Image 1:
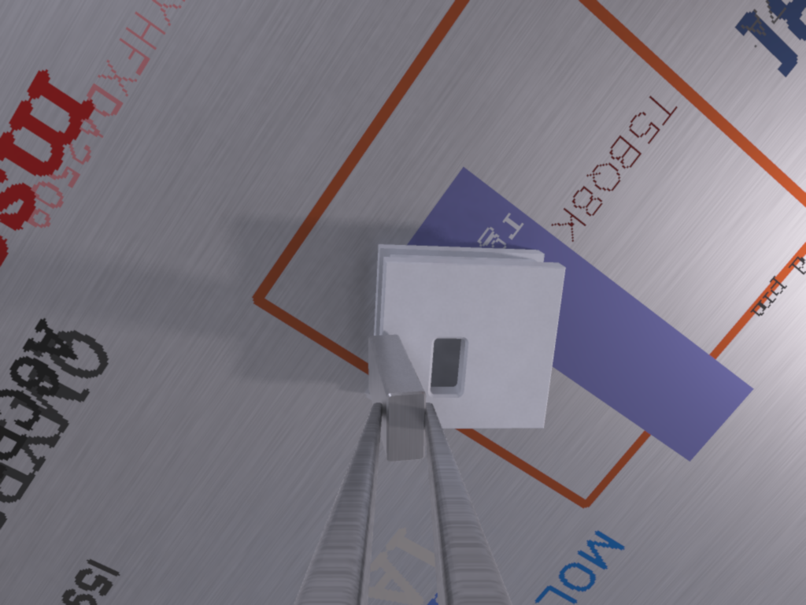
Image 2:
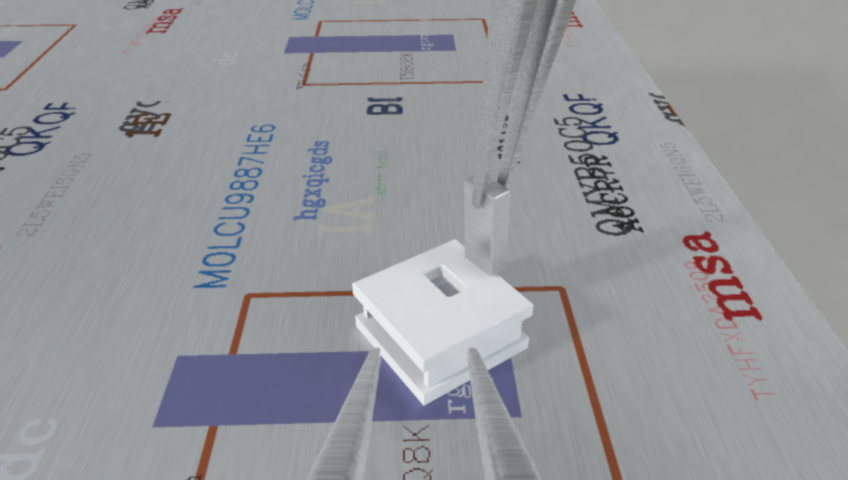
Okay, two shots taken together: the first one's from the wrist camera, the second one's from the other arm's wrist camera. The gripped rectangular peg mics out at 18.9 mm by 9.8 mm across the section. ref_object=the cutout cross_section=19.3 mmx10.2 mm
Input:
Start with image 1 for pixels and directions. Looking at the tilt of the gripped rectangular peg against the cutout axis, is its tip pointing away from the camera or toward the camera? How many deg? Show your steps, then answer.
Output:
If it were straight, the gripped rectangular peg would be seen about 23° from end-on
It's seen about 23° from end-on
Its rear end leans 23 - 23 = 0°
Answer: 0°

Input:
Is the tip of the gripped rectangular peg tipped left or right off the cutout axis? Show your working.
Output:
Tip at (383, 363)
30 mm back along its center line: (398, 405)
If it were straight, that would be at (393, 405)
The difference has a component of 4.5 px right
At about 3.76 px/mm, that's 4.5 / 3.76 = 1.2 mm
Its rear end leans asin(1.2 / 30) = 2° that way, so its tip points left
Answer: left

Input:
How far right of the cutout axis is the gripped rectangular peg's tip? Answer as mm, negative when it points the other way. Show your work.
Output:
Tip at (383, 363), cutout at (448, 367)
Gap along the axis ≈ 1.7 mm
Pushed straight in, it lands at (383, 361)
Its miss has a component of 58.5 px left
Scale that way ≈ 3.15 px/mm
Offset = 58.5 / 3.15 = 18.6 mm
Answer: -18.6

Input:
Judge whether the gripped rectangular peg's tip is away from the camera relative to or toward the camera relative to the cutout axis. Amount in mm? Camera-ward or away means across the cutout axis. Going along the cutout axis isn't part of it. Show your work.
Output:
Image 1: tip at (383, 363), cutout at (448, 367)
Image 2: tip at (484, 262), cutout at (444, 280)
Let g be the gap along the axis, d the offset away from image 1's camera, and s the offset to the right in image 1
s ≈ -18.6 mm
In image 1 it looks -9.9 mm out along the axis: 0.42 g + 0.9 d + 0.1 s = -9.9
In image 2 it looks 8.4 mm out along the axis: 0.75 g + 0.34 d - 0.56 s = 8.4
Solving: g = 1.7 mm, d = -9.7 mm
Answer: toward, 9.7 mm
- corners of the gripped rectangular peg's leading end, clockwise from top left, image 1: (369, 336), (397, 335), (397, 388), (370, 390)
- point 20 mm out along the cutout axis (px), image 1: (461, 394)
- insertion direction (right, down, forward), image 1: [-0.12, -0.28, 0.95]
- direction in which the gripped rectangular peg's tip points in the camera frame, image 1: [-0.16, -0.28, 0.95]
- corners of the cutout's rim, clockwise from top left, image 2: (423, 272), (441, 264), (467, 287), (448, 296)
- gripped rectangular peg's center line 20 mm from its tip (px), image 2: (485, 227)
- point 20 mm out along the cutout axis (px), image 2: (445, 244)
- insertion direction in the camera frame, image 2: [0.00, 0.79, 0.61]
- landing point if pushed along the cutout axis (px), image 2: (484, 265)

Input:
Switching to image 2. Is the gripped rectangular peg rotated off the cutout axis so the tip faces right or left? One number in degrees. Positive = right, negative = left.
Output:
2
